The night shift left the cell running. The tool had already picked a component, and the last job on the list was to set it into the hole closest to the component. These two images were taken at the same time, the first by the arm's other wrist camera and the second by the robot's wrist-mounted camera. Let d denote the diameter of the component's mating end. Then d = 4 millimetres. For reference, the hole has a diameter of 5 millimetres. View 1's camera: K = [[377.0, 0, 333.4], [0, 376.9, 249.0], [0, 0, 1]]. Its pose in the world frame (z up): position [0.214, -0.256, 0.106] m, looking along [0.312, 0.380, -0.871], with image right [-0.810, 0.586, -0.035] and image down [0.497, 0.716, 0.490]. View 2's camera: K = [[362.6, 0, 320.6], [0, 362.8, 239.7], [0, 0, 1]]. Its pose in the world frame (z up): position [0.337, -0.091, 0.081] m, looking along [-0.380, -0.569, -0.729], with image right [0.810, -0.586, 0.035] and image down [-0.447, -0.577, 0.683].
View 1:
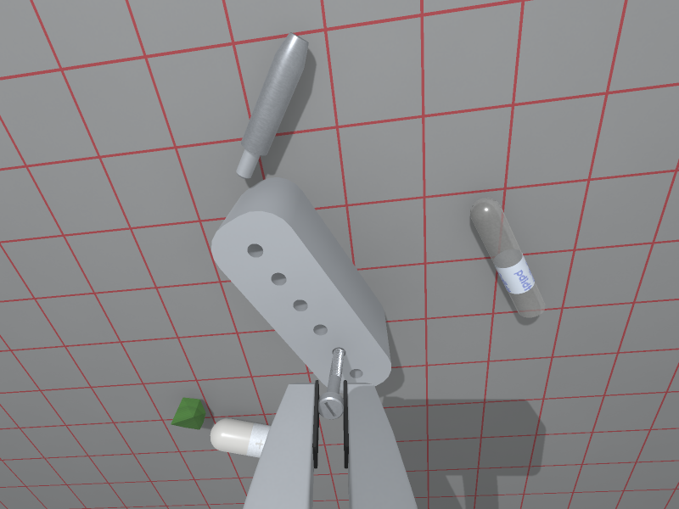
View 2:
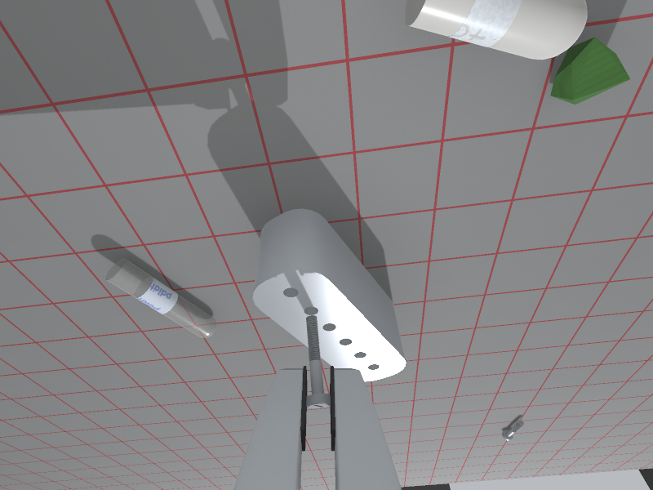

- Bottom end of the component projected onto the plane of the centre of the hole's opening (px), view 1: (338,349)
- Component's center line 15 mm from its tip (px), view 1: (335,379)
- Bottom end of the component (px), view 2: (311,317)
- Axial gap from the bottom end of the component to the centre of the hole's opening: 2 mm
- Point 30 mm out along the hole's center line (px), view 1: (336,426)
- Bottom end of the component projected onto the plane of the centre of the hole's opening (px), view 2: (311,313)
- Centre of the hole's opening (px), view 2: (311,311)
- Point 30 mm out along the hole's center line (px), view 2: (312,395)

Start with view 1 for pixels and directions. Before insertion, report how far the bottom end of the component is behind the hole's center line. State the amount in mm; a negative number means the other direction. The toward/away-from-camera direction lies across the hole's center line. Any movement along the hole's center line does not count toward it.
-1

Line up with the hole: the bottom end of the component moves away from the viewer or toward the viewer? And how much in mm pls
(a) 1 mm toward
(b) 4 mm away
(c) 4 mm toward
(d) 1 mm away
d
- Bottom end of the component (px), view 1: (338,352)
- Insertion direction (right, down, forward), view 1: [0.04, -0.49, 0.87]

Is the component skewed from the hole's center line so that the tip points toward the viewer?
No

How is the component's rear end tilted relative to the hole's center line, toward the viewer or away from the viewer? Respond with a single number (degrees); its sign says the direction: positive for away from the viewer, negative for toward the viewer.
-12
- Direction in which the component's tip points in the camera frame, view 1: [0.09, -0.30, 0.95]

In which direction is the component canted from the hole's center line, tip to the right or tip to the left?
Right
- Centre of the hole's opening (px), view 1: (339,352)
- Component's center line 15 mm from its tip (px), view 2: (315,360)
